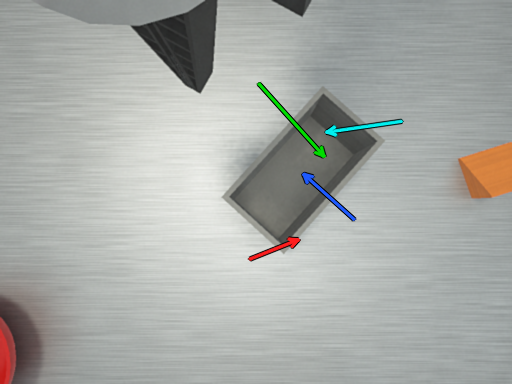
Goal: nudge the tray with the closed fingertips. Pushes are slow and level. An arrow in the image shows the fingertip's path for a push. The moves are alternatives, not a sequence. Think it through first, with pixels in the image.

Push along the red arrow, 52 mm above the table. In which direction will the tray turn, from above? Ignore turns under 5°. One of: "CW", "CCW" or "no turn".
Center of mass: [297, 174]
Path: [250, 258] to [297, 239]
Looking along the push, its line passes 47 mm right of the center of mass.
Pushing on the right turns it counterclockwise.
Answer: CCW

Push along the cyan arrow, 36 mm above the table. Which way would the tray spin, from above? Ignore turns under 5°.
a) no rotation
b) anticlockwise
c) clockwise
Center of mass: [297, 174]
Path: [401, 121] to [327, 132]
Looking along the push, its line passes 29 mm right of the center of mass.
Pushing on the right turns it counterclockwise.
Answer: b
